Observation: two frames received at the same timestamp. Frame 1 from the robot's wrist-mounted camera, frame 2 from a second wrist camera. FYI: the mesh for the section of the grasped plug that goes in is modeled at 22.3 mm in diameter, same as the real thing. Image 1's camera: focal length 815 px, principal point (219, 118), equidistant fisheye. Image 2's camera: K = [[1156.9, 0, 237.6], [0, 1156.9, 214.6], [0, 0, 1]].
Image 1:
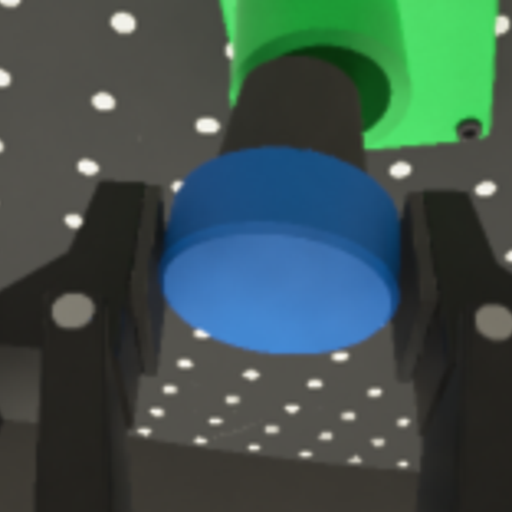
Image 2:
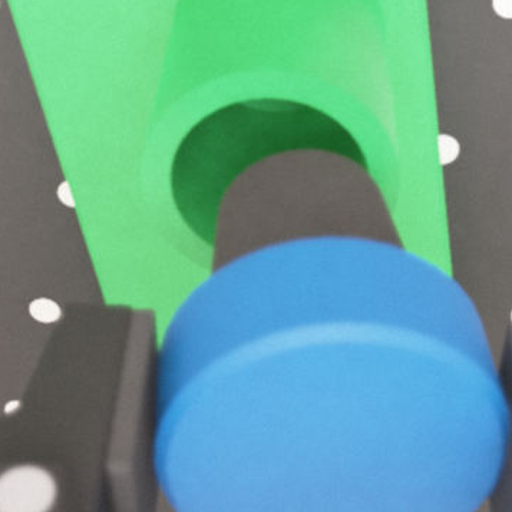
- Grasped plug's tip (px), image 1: (299, 101)
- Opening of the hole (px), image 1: (321, 97)
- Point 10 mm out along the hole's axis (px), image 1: (323, 145)
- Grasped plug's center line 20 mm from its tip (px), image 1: (287, 203)
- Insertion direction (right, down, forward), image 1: [0.05, -0.73, 0.68]
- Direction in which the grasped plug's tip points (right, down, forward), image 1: [0.14, -0.72, 0.68]
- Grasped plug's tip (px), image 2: (301, 220)
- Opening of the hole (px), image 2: (269, 184)
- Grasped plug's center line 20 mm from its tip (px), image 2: (318, 342)
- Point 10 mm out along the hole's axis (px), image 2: (266, 237)
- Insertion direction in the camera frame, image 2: [0.06, -0.59, 0.81]
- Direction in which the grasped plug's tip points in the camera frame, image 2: [-0.03, -0.59, 0.80]
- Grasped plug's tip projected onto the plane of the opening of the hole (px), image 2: (302, 203)
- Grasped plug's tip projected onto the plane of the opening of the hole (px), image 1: (298, 86)
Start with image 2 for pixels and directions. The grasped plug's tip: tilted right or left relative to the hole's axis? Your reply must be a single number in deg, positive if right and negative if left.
-5
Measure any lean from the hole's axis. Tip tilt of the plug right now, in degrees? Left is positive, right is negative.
+5°
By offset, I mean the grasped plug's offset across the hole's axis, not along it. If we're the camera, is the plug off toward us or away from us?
away from us
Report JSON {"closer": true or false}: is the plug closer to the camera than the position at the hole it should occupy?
{"closer": false}
